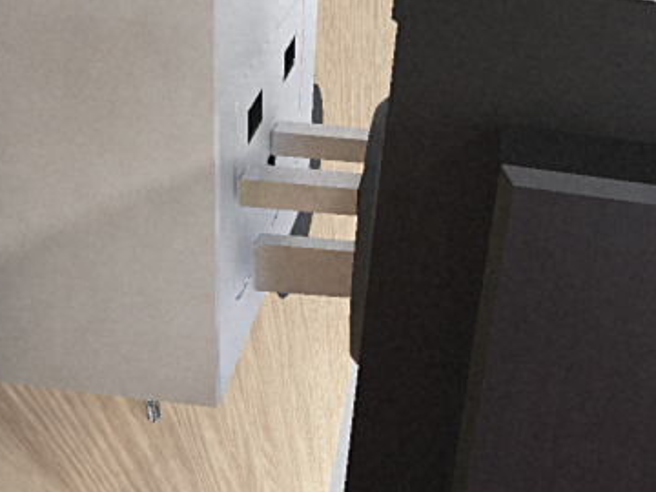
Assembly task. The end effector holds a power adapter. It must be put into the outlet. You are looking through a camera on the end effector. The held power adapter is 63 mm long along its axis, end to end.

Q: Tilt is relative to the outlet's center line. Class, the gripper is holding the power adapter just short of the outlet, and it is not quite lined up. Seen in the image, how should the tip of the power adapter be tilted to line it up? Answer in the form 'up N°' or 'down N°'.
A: up 2°
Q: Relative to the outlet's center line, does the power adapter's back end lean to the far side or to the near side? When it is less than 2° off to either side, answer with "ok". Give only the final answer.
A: ok
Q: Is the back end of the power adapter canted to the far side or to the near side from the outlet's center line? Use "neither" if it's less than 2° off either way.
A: neither
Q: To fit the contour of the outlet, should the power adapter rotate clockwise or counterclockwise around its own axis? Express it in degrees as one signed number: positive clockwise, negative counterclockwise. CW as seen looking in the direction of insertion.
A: -11
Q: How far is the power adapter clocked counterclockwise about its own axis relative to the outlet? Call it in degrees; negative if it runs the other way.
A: -11
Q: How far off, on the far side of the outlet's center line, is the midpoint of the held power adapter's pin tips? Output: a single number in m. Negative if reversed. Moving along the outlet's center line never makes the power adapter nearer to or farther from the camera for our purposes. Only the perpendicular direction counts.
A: -0.0077
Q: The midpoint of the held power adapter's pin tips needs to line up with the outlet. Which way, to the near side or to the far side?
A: far side
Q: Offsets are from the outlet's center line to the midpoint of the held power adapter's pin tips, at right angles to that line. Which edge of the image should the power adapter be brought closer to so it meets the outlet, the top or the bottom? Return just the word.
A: top
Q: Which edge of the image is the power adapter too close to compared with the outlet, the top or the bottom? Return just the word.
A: bottom
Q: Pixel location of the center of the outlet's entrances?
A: [272, 137]
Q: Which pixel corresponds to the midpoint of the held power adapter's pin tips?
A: [256, 217]
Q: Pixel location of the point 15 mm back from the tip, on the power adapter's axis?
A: [353, 225]
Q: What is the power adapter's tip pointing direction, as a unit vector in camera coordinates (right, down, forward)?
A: [-0.99, -0.09, -0.07]
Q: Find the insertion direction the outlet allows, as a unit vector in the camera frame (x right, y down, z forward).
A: [-0.99, -0.13, -0.04]
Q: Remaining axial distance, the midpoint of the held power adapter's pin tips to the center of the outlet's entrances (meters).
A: 0.0010 m
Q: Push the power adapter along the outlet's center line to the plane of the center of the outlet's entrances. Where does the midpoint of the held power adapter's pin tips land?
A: [249, 216]
